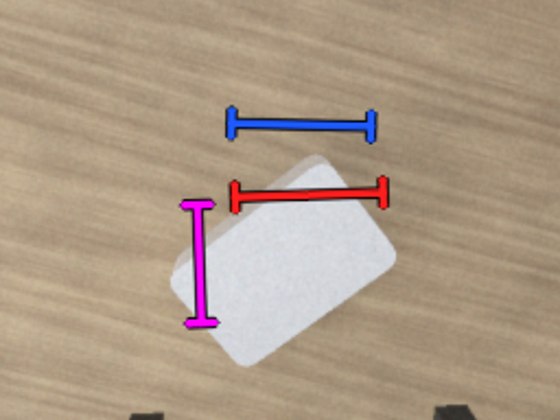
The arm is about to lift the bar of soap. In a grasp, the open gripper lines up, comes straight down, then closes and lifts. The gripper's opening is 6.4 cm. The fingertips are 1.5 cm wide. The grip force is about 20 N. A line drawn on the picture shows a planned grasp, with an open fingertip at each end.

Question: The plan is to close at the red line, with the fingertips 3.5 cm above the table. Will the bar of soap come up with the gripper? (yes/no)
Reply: no
